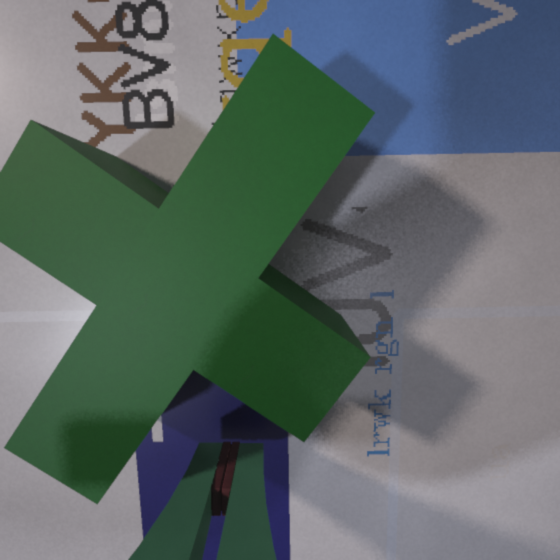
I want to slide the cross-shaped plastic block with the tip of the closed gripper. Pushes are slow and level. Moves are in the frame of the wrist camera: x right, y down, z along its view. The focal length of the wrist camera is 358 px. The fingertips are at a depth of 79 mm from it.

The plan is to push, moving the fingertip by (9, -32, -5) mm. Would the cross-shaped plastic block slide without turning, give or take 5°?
No.
